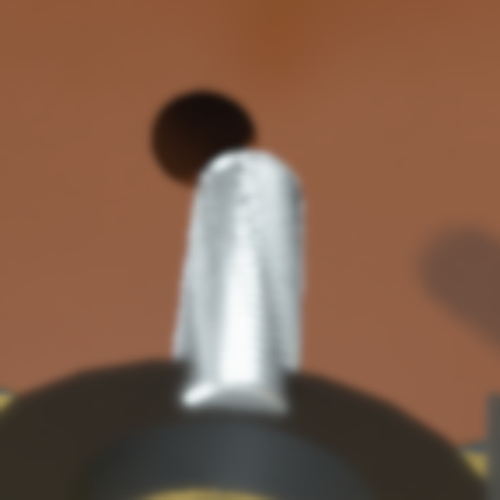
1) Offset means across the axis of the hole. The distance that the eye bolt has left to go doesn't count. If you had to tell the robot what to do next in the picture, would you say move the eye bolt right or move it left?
I'd say move it left.

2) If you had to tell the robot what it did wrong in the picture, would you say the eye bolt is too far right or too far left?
I'd say it's too far right.

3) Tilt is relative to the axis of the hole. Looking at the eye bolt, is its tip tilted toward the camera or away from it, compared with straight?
toward

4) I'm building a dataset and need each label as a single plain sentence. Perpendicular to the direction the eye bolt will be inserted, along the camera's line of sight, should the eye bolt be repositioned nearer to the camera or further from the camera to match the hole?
It should be repositioned further from the camera.

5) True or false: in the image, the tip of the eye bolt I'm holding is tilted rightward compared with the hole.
False
